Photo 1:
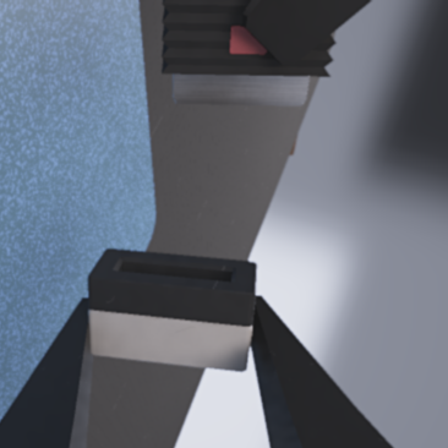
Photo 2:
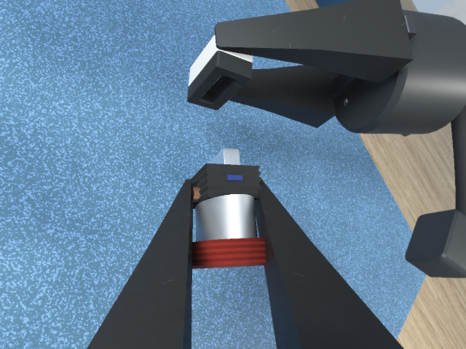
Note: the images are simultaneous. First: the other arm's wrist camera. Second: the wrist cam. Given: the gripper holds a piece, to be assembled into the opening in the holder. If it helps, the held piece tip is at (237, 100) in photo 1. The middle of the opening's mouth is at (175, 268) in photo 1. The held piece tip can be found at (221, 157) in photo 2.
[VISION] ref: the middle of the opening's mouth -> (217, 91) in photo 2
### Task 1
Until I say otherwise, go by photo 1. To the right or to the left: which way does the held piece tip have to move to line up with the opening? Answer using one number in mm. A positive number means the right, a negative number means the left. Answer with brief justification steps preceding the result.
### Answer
Leading end at (237, 100), opening at (175, 268)
Gap along the axis ≈ 44.1 mm
Pushed straight in, it lands at (222, 272)
Its miss has a component of 47.6 px to the right
Scale that way ≈ 3.75 px/mm
Offset = 47.6 / 3.75 = 12.7 mm
Answer: -12.7

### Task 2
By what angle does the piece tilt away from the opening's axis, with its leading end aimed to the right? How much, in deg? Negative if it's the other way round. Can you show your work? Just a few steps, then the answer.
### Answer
Leading end at (237, 100)
10 mm back along its center line: (241, 55)
If it were straight, that would be at (241, 54)
The difference has a component of 0.4 px to the left
At about 4.48 px/mm, that's 0.4 / 4.48 = 0.1 mm
Its back end leans asin(0.1 / 10) = 1° that way, so its leading end points to the right
Answer: +1

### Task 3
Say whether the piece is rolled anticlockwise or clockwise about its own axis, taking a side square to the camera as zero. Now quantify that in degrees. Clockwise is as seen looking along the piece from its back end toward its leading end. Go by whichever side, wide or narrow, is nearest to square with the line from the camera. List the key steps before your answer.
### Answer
Across its leading end, its midline runs from (176, 99) to (299, 101)
Square to the camera, that would run from (176, 97) to (299, 103)
So it's rolled about 6° anticlockwise
Answer: anticlockwise, 6°

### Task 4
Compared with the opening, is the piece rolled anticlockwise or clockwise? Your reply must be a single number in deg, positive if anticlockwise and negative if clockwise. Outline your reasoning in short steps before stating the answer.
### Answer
Across its leading end, its midline runs from (176, 99) to (299, 101)
Matched to the opening, that would run from (176, 97) to (300, 104)
So it's rolled about 8° anticlockwise
Answer: +8

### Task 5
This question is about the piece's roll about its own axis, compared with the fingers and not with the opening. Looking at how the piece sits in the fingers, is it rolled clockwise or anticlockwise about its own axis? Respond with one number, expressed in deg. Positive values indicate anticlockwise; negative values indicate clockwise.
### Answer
-16

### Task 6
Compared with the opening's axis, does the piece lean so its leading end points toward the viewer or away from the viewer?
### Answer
away

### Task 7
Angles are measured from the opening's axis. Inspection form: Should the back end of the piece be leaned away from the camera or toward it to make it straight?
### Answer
The back end should be leaned 7° away from the camera.
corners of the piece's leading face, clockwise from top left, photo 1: (176, 95), (296, 97), (301, 106), (175, 103)
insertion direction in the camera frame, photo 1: [-0.03, 0.90, 0.44]
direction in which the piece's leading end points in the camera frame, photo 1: [-0.01, 0.84, 0.54]
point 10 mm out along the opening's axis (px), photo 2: (215, 106)
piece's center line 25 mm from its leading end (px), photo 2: (223, 207)
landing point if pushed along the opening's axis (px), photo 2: (226, 80)
